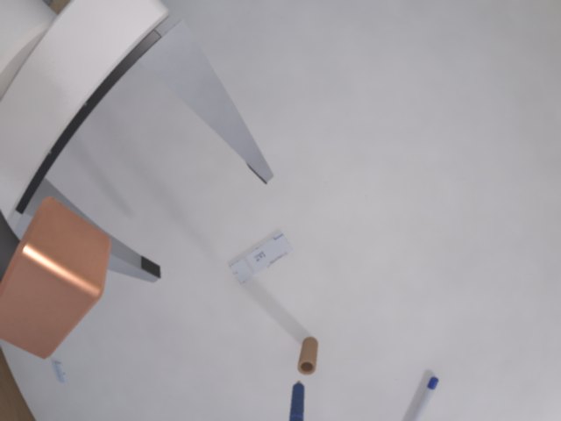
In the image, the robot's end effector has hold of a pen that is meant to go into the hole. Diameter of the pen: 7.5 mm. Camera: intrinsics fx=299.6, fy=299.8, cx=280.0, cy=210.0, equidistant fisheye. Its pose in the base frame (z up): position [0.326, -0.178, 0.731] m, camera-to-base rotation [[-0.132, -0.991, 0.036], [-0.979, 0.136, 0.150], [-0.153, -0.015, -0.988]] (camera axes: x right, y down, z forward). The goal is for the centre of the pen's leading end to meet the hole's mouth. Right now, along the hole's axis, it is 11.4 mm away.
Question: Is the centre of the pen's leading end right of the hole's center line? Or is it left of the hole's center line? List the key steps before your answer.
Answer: Leading end at (299, 379), hole at (306, 367)
Gap along the axis ≈ 11.4 mm
Pushed straight in, it lands at (300, 371)
Its miss has a component of 5.2 px left
Scale that way ≈ 1.48 px/mm
Offset = 5.2 / 1.48 = 3.5 mm
Final answer: left

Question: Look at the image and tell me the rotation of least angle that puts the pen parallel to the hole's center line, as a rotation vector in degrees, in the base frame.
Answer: [-4, 1, 0]

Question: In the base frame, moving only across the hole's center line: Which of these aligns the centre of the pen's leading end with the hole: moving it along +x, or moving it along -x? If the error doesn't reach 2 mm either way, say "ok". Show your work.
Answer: Move right ≈ 3.5 mm, along [-0.25, -0.97, 0.00]
Move farther from the camera ≈ -3.8 mm, along [-0.97, 0.25, 0.00]
x: 3.5 × -0.25 + -3.8 × -0.97 = 2.8 mm
Final answer: +x

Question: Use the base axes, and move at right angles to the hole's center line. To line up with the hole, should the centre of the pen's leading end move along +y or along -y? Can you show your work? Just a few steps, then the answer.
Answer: Move right ≈ 3.5 mm, along [-0.25, -0.97, 0.00]
Move farther from the camera ≈ -3.8 mm, along [-0.97, 0.25, 0.00]
y: 3.5 × -0.97 + -3.8 × 0.25 = -4.3 mm
Final answer: -y

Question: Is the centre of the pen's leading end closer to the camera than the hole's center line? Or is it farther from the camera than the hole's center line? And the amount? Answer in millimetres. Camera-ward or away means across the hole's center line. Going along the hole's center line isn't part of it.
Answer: farther, 3.8 mm

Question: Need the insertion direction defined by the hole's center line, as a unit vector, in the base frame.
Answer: [0.00, 0.00, -1.00]

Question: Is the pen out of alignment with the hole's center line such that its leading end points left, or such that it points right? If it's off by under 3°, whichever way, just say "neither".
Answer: left

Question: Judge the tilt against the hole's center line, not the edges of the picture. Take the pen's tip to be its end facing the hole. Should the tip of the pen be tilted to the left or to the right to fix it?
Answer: The tip should be tilted to the right.

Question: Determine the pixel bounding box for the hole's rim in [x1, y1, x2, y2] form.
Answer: [300, 362, 312, 372]

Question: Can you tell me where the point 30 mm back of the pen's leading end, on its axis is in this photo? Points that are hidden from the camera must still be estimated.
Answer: (297, 406)

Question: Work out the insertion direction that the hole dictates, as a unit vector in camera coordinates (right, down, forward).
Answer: [0.15, 0.02, 0.99]

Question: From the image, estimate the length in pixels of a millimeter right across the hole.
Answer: 1.5

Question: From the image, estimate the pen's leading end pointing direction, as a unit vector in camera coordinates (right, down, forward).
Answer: [0.09, 0.01, 1.00]

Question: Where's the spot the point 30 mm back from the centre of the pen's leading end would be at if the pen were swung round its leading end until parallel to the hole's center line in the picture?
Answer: (293, 406)
